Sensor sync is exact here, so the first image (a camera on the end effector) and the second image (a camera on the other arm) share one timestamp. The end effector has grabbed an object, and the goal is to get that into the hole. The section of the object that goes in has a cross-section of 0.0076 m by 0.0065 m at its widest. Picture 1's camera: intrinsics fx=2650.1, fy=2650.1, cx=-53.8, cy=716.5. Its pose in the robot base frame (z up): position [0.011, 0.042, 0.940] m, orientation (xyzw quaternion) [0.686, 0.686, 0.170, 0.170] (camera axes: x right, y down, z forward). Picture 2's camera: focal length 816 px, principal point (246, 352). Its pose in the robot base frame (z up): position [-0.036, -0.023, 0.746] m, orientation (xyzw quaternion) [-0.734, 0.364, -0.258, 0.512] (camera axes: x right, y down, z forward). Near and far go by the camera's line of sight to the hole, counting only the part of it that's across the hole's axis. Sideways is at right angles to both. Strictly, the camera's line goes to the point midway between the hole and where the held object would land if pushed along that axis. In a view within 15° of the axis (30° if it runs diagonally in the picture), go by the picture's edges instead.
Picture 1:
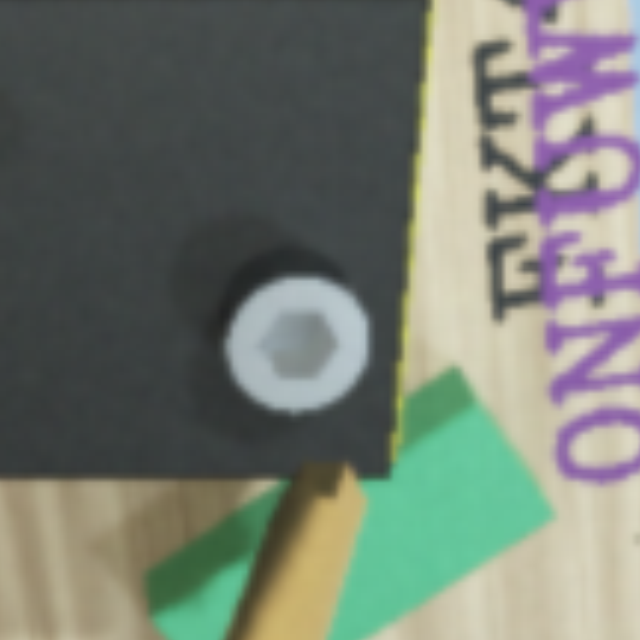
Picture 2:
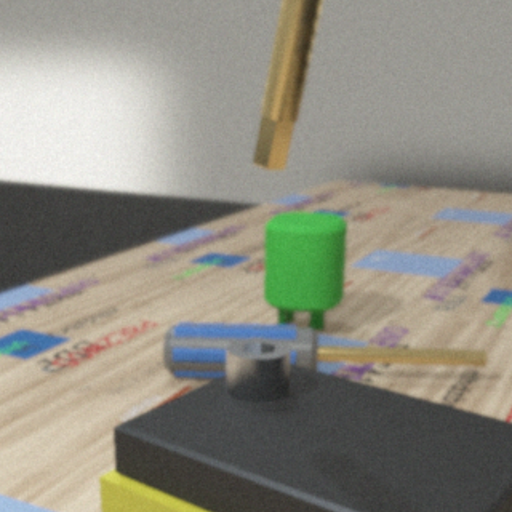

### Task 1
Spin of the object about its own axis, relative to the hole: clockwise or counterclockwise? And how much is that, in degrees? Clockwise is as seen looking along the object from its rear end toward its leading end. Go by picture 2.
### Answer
0°
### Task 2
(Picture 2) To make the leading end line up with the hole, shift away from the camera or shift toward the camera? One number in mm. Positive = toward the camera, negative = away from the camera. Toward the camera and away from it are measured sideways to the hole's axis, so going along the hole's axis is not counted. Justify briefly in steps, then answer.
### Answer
Picture 2: leading end at (269, 165), hole at (258, 348)
Picture 1: leading end at (324, 495), hole at (298, 344)
Let g be the gap along the axis, d the offset away from picture 2's camera, and s the offset to the right in picture 2
s ≈ 1.7 mm
In picture 2 it looks 37.3 mm out along the axis: 0.94 g + 0.34 d = 37.3
In picture 1 it looks 13.2 mm out along the axis: 0.36 g + 0.9 d + 0.23 s = 13.2
Solving: g = 40.4 mm, d = -1.9 mm
=> -1.9
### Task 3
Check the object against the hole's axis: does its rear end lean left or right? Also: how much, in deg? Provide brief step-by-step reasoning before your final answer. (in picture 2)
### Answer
Leading end at (269, 165)
30 mm back along its center line: (300, 9)
If it were straight, that would be at (271, 5)
The difference has a component of 28.4 px right
At about 5.32 px/mm, that's 28.4 / 5.32 = 5.3 mm
Its rear end leans asin(5.3 / 30) = 10° that way, so its leading end points left
=> 10° right
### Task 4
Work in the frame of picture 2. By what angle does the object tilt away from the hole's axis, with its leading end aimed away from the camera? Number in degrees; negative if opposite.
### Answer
+10
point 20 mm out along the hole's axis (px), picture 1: (323, 417)
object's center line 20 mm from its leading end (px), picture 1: (294, 580)
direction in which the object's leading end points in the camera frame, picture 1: [0.24, -0.42, 0.87]
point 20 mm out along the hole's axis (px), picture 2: (259, 260)
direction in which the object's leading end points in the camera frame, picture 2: [-0.18, 0.85, 0.50]
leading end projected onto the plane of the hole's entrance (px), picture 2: (266, 351)
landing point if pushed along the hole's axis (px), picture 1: (274, 339)
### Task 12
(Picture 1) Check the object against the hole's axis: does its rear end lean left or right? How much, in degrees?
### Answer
13° left
